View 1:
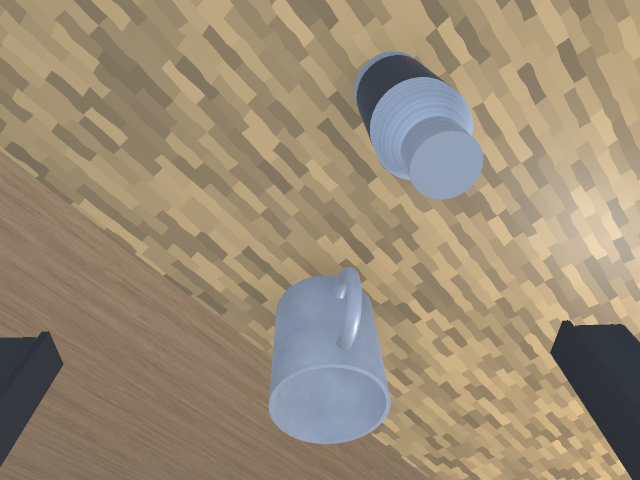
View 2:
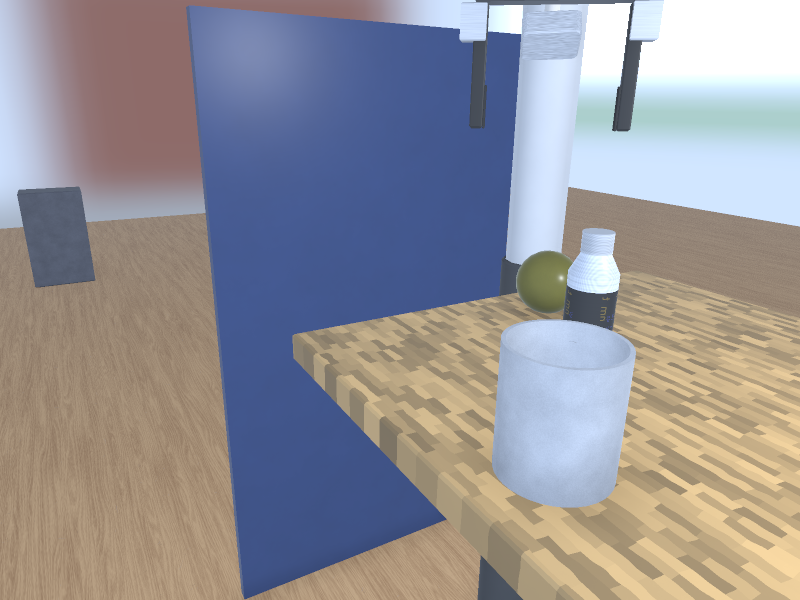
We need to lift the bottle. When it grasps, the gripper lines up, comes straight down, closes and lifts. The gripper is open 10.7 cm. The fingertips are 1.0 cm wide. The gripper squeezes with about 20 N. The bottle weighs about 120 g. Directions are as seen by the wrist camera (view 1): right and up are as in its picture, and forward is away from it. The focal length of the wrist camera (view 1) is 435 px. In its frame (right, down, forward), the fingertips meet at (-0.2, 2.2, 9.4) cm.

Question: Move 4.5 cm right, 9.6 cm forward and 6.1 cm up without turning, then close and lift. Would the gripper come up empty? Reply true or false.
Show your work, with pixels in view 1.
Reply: Open fingertips: (295, 150) and (539, 147)
Their height above the table: 10.1 cm
Way in: clear.
The fingers overlap it by 2.6 cm from their tips.
Width at the pads: 3.3 cm
Once gripped, the pads press on it about 25° from head-on.
Weight: about 120 g
Center of mass: (408, 114), 0.2 cm horizontally from the middle of where it's gripped
The pads can hold that.
Answer: false
